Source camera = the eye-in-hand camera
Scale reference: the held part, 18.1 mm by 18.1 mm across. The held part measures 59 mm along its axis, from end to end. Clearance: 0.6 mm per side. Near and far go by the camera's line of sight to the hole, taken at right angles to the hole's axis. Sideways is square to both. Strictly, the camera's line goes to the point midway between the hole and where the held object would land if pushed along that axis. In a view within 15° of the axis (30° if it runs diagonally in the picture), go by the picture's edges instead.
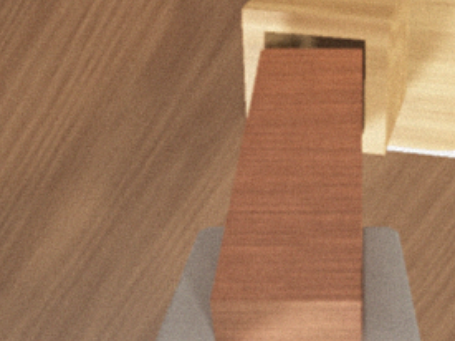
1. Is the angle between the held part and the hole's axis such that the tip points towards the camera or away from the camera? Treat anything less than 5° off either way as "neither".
neither
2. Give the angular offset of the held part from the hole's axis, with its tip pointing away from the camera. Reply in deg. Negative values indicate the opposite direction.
-2
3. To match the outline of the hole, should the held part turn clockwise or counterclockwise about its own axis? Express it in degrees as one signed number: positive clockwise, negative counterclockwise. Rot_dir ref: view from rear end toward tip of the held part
0
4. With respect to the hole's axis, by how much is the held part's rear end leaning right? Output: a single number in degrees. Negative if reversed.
+14
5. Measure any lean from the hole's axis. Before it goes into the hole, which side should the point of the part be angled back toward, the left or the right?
It should be angled back toward the right.
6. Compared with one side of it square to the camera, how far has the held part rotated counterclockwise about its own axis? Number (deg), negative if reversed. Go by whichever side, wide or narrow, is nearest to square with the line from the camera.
+6
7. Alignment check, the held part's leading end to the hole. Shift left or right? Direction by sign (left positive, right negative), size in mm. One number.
+0.4
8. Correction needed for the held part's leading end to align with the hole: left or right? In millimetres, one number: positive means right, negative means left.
-0.4
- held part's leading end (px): (312, 90)
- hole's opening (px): (314, 83)
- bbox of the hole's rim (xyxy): [263, 30, 365, 133]
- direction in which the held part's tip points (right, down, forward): [0.00, -0.52, 0.85]
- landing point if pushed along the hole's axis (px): (317, 83)
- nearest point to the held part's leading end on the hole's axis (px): (310, 90)
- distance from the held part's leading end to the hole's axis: 0.5 mm
